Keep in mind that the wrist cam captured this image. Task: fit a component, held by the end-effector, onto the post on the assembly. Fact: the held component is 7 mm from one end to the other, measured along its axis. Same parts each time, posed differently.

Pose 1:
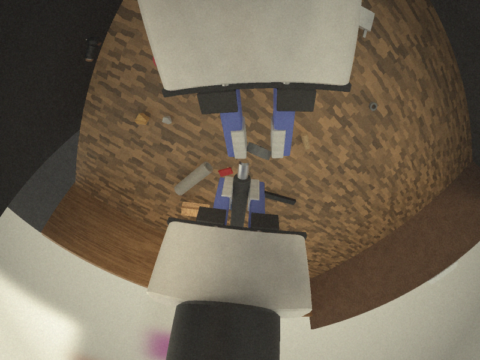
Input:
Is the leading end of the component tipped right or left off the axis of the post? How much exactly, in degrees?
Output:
Left, 15 degrees
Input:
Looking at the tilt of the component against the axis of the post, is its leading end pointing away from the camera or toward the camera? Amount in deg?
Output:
Toward, 27 degrees
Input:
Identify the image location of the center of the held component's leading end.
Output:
(257, 155)
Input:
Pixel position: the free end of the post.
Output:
(244, 161)
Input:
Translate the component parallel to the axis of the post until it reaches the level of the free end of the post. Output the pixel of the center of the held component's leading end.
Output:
(254, 171)

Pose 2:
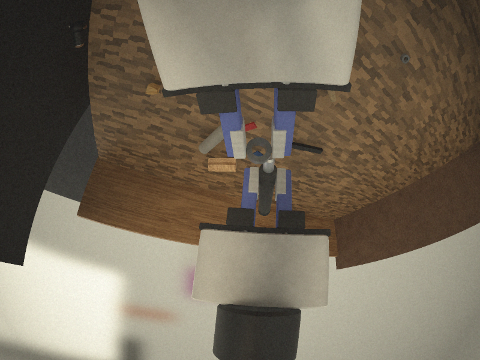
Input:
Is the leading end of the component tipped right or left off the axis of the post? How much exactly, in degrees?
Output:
Left, 5 degrees
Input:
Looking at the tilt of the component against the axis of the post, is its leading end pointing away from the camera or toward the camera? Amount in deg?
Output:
Away, 19 degrees
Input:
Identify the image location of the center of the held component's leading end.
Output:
(258, 152)
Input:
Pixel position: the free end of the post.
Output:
(269, 156)
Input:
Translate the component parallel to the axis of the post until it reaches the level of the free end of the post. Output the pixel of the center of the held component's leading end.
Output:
(258, 156)

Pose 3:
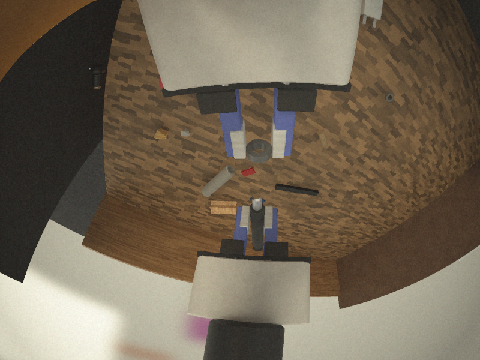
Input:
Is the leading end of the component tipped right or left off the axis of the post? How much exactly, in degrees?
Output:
0 degrees
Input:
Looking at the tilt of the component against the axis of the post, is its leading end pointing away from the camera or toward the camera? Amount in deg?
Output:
Away, 6 degrees
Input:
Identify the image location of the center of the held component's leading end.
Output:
(259, 154)
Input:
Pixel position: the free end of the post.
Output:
(256, 196)
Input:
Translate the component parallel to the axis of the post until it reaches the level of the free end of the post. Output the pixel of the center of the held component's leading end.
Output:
(259, 196)

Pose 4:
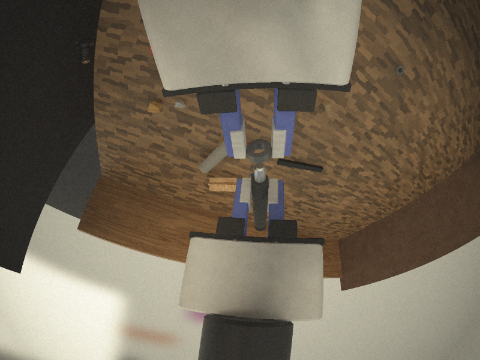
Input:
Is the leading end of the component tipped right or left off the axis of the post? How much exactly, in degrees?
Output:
Right, 7 degrees
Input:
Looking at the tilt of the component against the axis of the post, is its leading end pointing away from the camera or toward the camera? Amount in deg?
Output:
Away, 1 degree
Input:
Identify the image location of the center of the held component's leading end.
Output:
(259, 154)
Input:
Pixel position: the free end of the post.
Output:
(259, 165)
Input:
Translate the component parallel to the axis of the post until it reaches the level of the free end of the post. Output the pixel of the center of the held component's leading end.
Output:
(259, 163)

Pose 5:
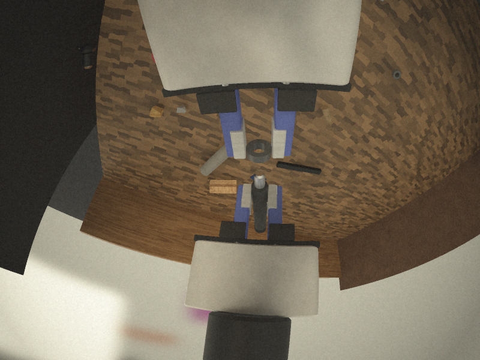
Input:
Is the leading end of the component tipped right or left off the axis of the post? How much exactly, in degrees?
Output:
0 degrees
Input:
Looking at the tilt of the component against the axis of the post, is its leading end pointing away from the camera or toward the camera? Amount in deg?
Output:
0 degrees
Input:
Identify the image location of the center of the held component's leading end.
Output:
(259, 154)
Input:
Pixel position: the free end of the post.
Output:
(259, 173)
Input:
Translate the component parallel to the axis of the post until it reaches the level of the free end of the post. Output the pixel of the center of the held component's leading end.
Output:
(259, 173)

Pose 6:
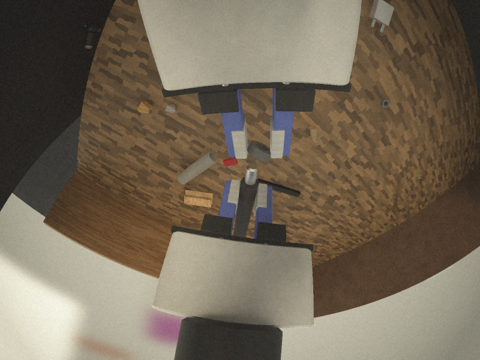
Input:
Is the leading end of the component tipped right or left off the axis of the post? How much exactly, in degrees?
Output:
Left, 16 degrees
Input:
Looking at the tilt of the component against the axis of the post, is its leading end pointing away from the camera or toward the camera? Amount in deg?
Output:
Toward, 17 degrees
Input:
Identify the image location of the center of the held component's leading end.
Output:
(258, 154)
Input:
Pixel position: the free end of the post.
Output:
(252, 166)
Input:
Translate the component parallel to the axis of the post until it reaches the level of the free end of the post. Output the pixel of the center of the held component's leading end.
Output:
(255, 166)
